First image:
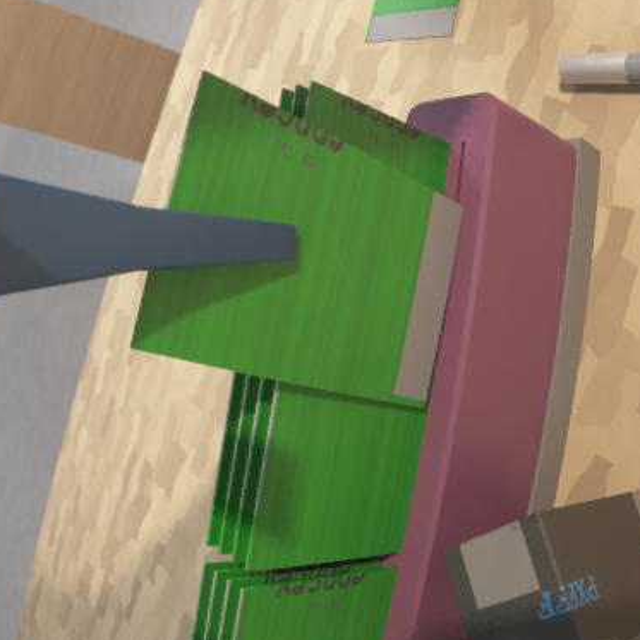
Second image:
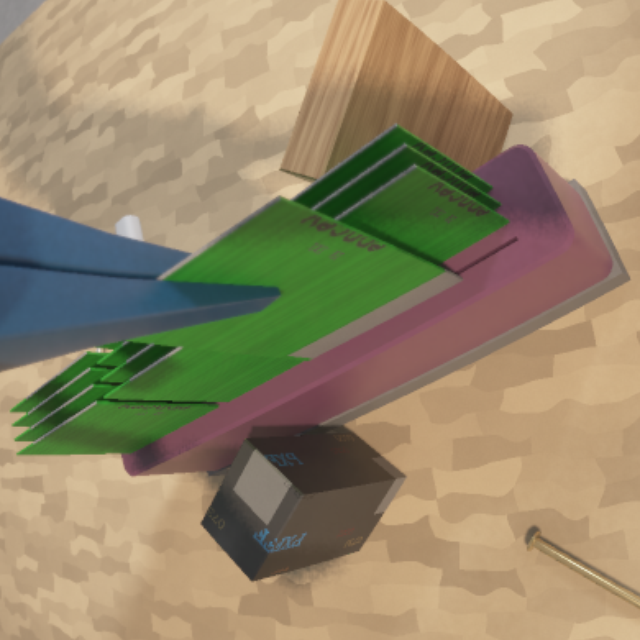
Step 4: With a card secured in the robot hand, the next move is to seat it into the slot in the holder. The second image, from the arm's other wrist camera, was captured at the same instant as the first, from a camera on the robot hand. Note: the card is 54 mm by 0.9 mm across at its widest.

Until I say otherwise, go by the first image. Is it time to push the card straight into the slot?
Not yet. Tilt the card's back end 4.8° down in the image, pivoting on its tip. Move the card 17.7 mm up in the image and 5.5 mm away from the camera. Then push it straight in.
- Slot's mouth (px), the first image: (452, 238)
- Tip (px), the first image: (444, 306)
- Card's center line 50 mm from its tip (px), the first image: (307, 255)
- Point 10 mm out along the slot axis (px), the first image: (428, 230)
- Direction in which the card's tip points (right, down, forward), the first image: [0.74, 0.27, 0.62]
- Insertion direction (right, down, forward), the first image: [0.77, 0.20, 0.61]
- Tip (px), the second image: (381, 321)
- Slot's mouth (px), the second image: (434, 285)
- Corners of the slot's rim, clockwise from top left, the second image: (362, 324), (512, 238), (514, 242), (363, 328)
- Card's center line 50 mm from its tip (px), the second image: (280, 298)
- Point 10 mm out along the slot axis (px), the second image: (417, 280)
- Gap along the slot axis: 2.3 mm
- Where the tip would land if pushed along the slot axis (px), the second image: (385, 322)
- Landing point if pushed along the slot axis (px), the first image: (449, 307)
